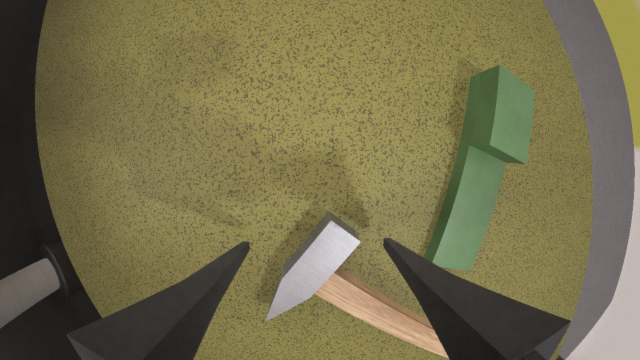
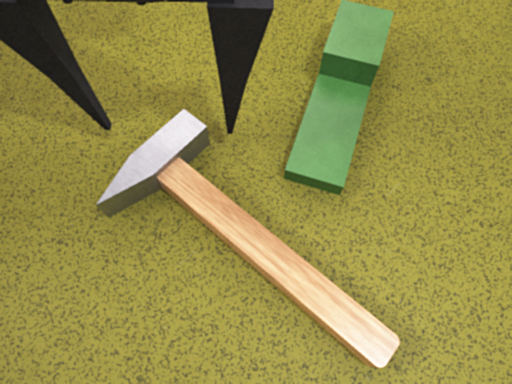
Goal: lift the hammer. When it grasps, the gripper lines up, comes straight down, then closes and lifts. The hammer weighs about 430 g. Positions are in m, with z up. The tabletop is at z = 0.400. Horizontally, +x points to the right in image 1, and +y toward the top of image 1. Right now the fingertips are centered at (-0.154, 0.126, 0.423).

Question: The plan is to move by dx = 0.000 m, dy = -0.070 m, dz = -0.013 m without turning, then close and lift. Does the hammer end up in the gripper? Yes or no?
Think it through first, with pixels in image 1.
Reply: Open fingertips: (262, 313) and (370, 311)
Their height above the table: 0.009 m
Way in: a finger hits the hammer at (373, 315).
Answer: No
